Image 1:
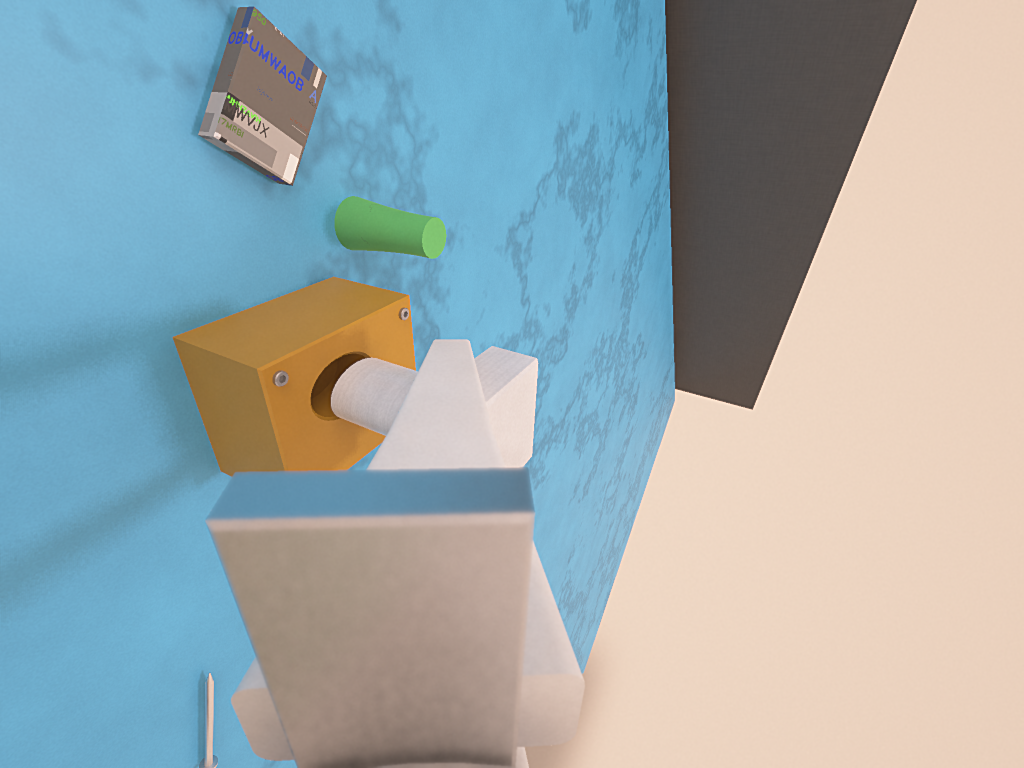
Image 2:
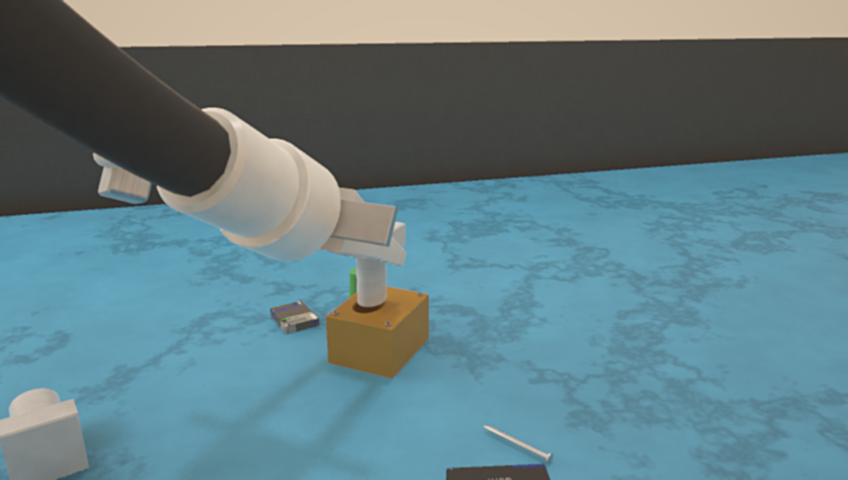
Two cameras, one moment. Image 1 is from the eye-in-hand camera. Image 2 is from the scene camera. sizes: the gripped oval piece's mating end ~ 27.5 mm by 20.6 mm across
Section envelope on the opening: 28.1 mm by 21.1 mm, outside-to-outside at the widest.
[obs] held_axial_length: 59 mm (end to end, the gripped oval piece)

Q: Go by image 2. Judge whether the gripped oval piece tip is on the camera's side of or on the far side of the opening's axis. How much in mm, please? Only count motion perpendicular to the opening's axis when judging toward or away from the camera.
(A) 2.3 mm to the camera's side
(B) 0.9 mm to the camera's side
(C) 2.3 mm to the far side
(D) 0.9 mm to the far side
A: C
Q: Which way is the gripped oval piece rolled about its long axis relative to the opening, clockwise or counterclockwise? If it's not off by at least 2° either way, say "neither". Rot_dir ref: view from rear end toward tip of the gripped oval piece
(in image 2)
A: neither
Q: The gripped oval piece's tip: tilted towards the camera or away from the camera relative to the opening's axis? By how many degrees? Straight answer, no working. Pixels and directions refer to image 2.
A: 0°
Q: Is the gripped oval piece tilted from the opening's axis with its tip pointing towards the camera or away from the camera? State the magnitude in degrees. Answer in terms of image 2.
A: 0°
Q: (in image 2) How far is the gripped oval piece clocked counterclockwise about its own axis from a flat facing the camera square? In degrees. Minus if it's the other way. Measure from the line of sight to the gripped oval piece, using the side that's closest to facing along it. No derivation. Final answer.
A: -30
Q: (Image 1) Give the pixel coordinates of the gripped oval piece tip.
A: [360, 388]
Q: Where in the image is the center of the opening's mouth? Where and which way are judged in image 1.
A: [345, 385]
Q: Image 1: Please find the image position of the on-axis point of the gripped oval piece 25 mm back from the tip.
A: [418, 408]
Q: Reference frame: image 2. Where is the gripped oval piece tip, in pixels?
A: [372, 299]
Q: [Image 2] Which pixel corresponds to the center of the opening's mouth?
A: [368, 305]
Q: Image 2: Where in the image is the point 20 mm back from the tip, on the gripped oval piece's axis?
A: [371, 275]
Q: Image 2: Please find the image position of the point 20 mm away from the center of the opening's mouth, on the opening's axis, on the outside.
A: [367, 281]
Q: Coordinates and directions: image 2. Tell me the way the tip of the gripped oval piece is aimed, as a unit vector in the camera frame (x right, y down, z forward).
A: [0.00, 0.94, 0.34]
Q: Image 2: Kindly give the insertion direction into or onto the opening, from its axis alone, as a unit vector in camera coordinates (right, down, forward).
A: [0.00, 0.94, 0.34]
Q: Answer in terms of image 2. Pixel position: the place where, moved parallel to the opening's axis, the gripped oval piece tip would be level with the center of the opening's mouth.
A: [372, 303]
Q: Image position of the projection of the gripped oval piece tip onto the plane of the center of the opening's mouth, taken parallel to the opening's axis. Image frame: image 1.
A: [353, 385]
